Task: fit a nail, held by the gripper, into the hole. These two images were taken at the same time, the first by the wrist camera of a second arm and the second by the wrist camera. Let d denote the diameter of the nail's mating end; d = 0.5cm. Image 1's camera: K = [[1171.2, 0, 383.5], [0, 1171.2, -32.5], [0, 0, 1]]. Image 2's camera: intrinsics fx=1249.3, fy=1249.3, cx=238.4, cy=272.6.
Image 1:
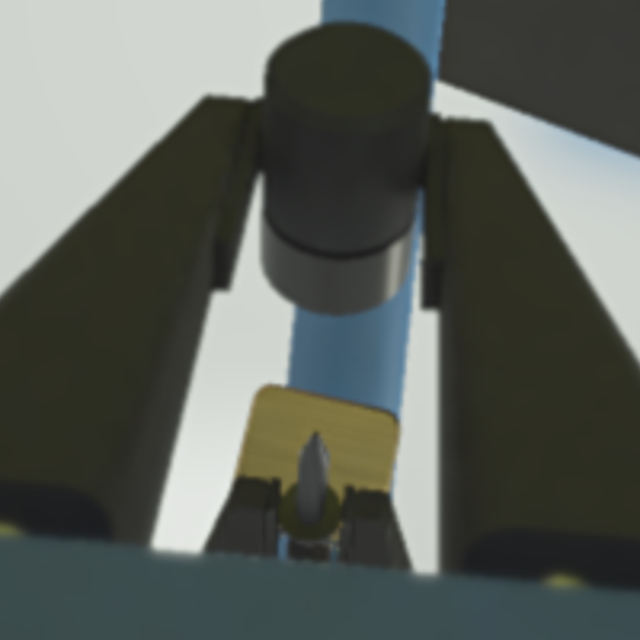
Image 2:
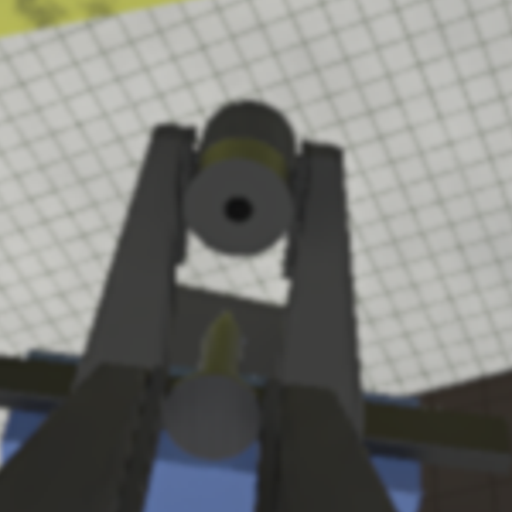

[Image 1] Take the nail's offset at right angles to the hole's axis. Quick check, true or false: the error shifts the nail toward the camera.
False

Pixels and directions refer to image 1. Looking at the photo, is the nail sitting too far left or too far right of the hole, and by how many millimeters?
Too far left, 0.8 mm

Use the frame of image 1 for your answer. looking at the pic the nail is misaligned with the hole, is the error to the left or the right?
to the left

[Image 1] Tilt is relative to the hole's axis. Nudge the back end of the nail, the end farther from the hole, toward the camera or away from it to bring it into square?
Toward the camera
